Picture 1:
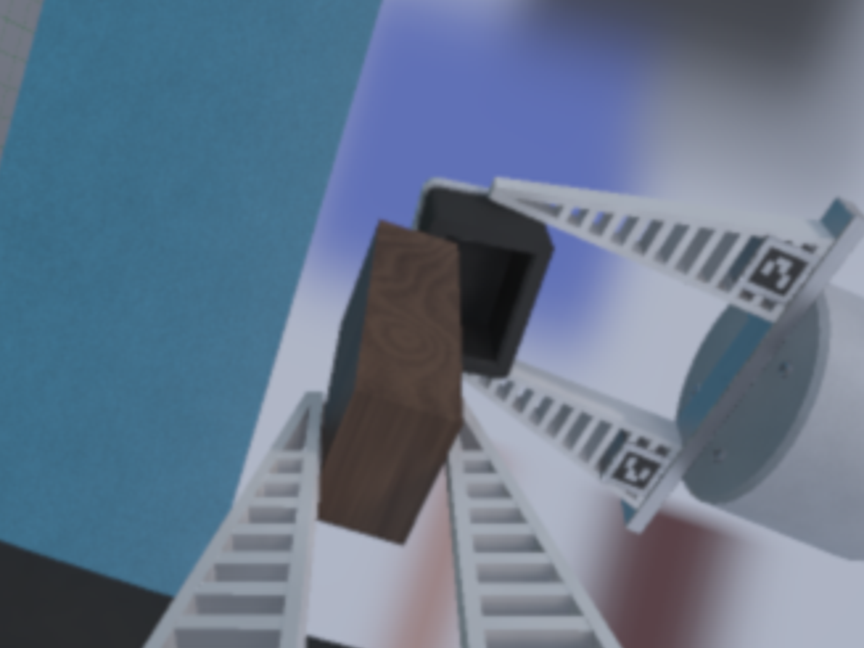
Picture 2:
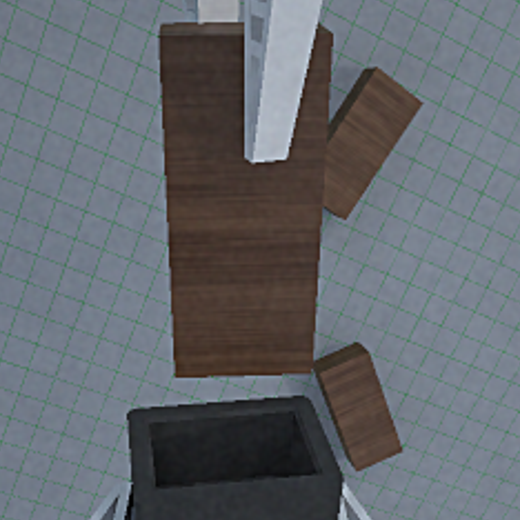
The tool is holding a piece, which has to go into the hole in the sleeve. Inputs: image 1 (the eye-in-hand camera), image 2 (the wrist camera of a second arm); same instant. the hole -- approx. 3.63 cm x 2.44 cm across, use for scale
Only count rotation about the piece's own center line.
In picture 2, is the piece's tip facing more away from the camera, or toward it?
Away
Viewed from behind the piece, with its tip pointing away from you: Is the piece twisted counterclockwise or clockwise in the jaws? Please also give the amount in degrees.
19° clockwise
